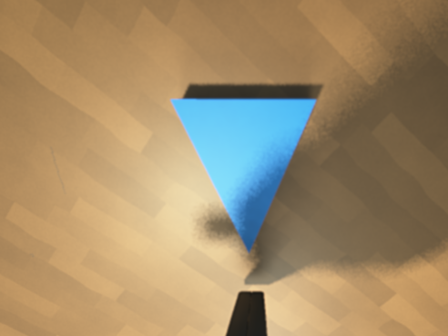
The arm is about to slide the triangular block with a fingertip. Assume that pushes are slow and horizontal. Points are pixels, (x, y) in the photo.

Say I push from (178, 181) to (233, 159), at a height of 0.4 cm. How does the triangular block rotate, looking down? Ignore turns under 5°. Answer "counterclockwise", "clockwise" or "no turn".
no turn
